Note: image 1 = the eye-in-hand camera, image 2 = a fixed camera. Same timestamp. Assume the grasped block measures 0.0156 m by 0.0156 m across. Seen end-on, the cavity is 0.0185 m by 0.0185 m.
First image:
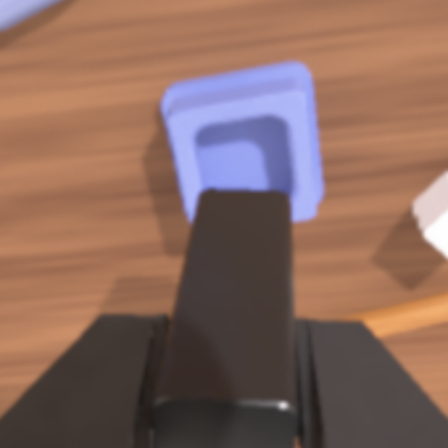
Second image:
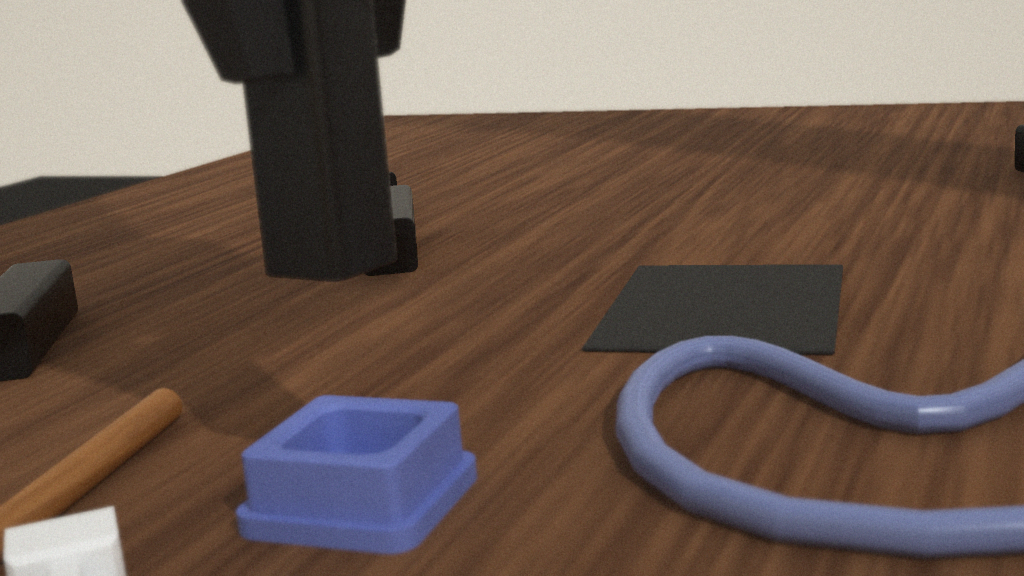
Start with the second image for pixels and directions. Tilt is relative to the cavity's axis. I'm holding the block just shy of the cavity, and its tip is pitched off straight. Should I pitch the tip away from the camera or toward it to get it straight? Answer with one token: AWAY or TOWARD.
AWAY
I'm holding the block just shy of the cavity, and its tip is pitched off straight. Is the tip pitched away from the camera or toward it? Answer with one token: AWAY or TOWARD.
TOWARD
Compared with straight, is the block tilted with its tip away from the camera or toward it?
It's tilted with its tip toward the camera.
